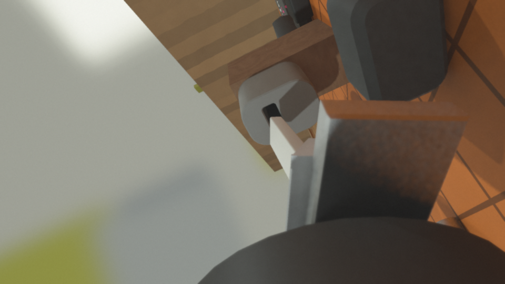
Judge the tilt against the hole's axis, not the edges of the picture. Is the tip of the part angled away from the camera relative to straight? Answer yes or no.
yes

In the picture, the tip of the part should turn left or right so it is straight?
right

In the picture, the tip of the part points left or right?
left

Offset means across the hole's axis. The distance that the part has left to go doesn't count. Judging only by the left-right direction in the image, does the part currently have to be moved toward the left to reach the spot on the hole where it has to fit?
No

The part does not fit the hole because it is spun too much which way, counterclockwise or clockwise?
clockwise

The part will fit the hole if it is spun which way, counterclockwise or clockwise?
counterclockwise

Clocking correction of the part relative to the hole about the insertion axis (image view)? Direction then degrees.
CCW 26 deg
